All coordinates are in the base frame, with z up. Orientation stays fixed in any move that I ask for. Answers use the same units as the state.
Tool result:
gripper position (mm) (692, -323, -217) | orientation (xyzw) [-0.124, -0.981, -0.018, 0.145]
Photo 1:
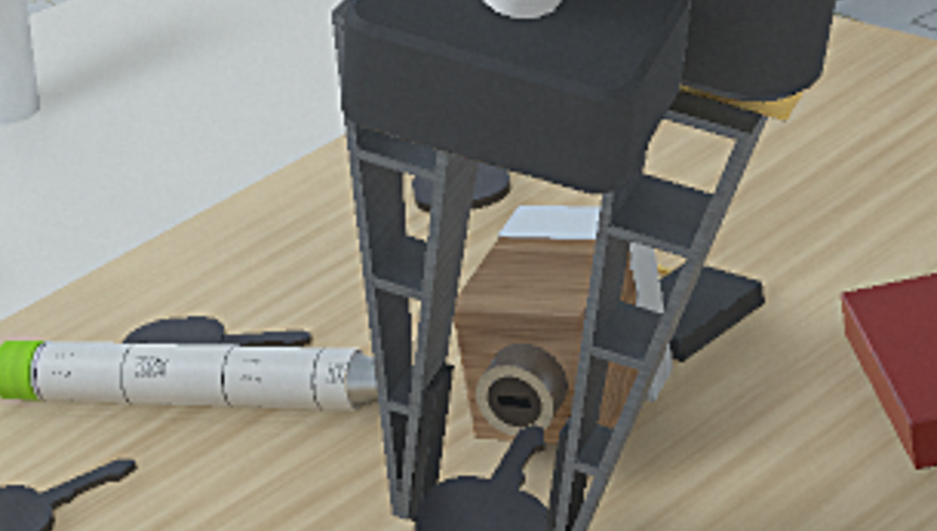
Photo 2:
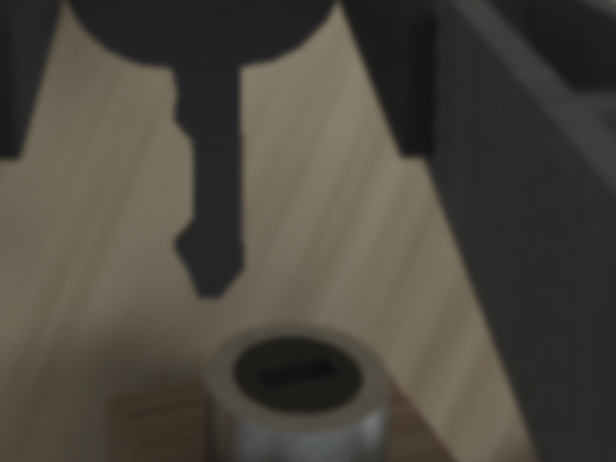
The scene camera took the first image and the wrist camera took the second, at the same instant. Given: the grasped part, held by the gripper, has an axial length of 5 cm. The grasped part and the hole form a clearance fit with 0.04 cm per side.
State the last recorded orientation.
[-0.124, -0.981, -0.018, 0.145]

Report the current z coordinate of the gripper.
-217 mm
